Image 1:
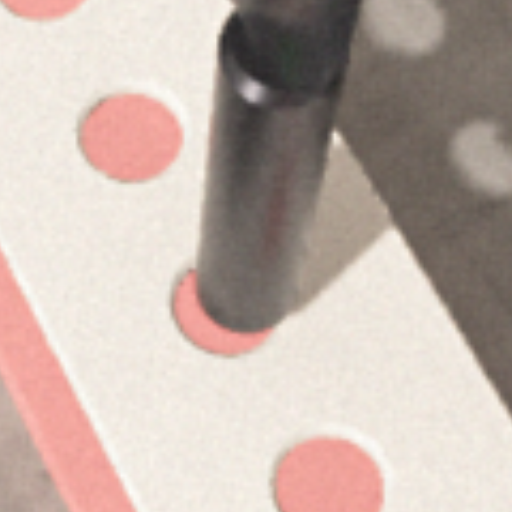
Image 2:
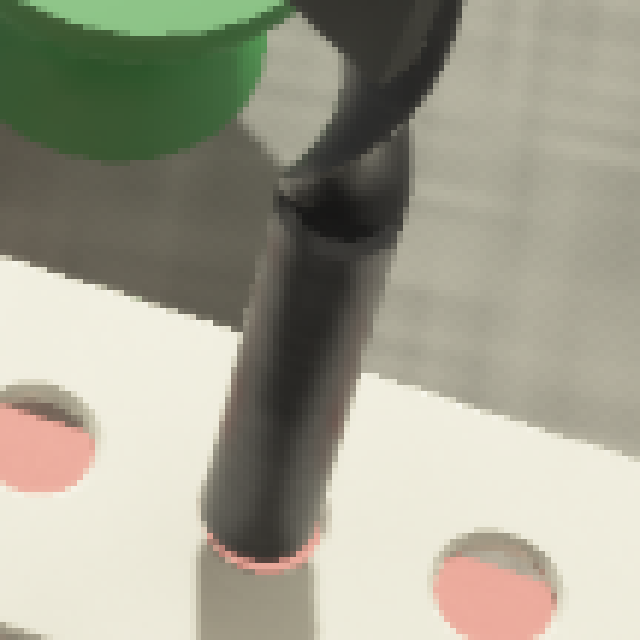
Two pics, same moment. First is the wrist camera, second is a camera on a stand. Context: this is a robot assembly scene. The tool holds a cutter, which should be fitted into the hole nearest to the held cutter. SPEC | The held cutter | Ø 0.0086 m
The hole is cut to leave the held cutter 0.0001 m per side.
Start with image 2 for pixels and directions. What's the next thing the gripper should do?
Move the cutter 1.3 mm away from the viewer. Then slide it straight in.
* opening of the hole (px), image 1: [228, 300]
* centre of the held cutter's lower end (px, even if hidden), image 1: [245, 288]
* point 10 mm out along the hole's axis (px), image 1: [234, 256]
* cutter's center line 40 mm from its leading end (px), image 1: [280, 68]
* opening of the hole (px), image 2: [263, 514]
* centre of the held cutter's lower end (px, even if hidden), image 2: [258, 516]
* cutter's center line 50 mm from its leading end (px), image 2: [356, 144]
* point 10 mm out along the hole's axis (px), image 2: [281, 445]
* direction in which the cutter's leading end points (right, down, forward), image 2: [0.01, 0.59, 0.81]
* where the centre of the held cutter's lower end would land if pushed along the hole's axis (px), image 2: [255, 528]
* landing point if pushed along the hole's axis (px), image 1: [244, 296]
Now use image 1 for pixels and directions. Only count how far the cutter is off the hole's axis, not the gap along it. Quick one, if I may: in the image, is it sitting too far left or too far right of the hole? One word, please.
right
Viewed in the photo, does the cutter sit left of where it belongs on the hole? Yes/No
No
